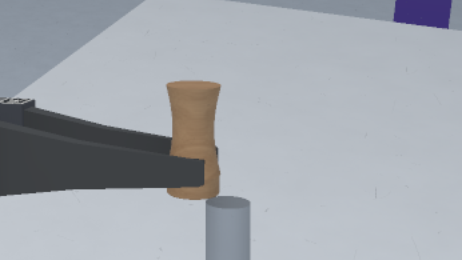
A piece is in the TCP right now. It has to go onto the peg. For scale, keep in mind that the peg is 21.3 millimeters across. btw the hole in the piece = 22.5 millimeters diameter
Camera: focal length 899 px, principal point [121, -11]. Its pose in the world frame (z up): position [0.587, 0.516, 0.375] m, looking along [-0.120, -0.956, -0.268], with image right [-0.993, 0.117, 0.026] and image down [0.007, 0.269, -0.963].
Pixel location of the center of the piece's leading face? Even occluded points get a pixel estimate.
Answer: [193, 192]
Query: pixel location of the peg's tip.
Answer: [228, 202]
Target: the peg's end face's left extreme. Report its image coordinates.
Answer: [205, 201]
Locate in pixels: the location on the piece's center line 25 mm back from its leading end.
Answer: [193, 141]
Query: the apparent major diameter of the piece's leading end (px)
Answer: 52
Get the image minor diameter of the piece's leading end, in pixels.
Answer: 15
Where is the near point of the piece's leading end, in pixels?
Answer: [192, 200]
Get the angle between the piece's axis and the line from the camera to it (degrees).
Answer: 74.2
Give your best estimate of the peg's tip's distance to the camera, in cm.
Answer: 44.2 cm
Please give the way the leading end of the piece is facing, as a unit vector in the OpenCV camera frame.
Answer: [0.00, 1.00, 0.05]
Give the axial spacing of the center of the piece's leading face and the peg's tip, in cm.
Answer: 0.23
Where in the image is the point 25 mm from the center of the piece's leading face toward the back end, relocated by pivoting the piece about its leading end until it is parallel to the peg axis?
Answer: [193, 141]
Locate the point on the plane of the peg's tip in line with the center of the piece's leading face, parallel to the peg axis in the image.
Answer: [193, 197]
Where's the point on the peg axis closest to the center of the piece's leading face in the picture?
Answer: [228, 197]
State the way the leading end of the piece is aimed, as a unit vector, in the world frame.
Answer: [0.00, 0.22, -0.98]
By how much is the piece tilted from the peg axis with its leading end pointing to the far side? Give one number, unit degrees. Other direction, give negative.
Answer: 0.0
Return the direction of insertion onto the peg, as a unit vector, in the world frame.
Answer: [0.00, 0.22, -0.98]
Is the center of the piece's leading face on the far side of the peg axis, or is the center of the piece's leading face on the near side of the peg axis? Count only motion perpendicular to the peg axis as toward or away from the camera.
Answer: far side
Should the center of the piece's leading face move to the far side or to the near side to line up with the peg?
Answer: near side
